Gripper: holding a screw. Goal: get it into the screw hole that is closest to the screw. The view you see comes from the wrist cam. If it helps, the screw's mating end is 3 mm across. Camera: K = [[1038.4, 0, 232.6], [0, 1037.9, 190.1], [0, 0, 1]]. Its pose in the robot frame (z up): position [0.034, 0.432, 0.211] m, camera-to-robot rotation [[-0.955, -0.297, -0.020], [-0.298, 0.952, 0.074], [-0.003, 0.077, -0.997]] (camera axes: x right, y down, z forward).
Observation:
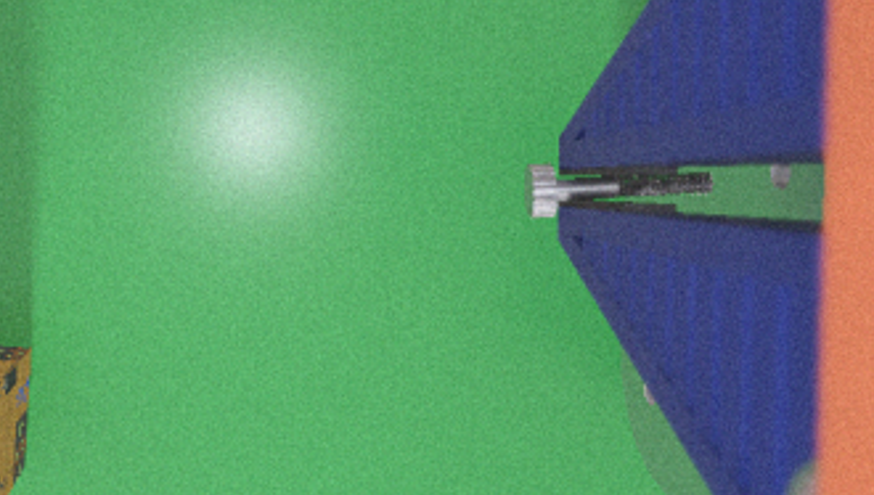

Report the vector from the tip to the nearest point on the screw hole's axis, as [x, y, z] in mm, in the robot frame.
[0.5, -1.7, 8.5]

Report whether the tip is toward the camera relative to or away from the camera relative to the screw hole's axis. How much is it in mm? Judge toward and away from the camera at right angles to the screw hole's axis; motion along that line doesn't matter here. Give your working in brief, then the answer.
Tip at (709, 182), screw hole at (780, 172)
Gap along the axis ≈ 4.8 mm
Pushed straight in, it lands at (745, 182)
Its miss has a component of 34.6 px away from the camera
Scale that way ≈ 4.01 px/mm
Offset = 34.6 / 4.01 = 8.6 mm
Final answer: away, 8.6 mm

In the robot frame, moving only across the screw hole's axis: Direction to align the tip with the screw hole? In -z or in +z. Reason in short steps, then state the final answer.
Move down in the image ≈ -1.2 mm, along [-0.30, 0.95, 0.07]
Move away from the camera ≈ -8.6 mm, along [-0.02, 0.06, -1.00]
z: -1.2 × 0.07 + -8.6 × -1.0 = 8.5 mm
Final answer: +z

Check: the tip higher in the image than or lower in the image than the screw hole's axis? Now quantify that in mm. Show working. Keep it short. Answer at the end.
Tip at (709, 182), screw hole at (780, 172)
Gap along the axis ≈ 4.8 mm
Pushed straight in, it lands at (745, 182)
Its miss has a component of 9.3 px down in the image
Scale that way ≈ 7.91 px/mm
Offset = 9.3 / 7.91 = 1.2 mm
Final answer: lower, 1.2 mm

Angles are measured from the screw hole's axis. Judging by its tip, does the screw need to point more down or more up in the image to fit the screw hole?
down

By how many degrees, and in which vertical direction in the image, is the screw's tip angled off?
3° up

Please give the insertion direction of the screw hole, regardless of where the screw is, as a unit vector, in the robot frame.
[-0.95, -0.30, 0.00]

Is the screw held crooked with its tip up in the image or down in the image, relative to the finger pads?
up

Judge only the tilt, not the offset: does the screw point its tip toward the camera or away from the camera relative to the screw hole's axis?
toward

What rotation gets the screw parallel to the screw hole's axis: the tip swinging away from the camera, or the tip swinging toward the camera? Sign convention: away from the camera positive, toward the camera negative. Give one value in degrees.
5

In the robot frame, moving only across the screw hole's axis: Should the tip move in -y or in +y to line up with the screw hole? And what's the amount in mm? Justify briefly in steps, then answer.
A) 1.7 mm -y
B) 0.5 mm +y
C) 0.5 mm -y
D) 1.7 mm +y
Move down in the image ≈ -1.2 mm, along [-0.30, 0.95, 0.07]
Move away from the camera ≈ -8.6 mm, along [-0.02, 0.06, -1.00]
y: -1.2 × 0.95 + -8.6 × 0.06 = -1.7 mm
Final answer: A
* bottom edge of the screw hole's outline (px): (780, 189)
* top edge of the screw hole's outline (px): (780, 156)
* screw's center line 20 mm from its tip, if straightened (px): (555, 183)
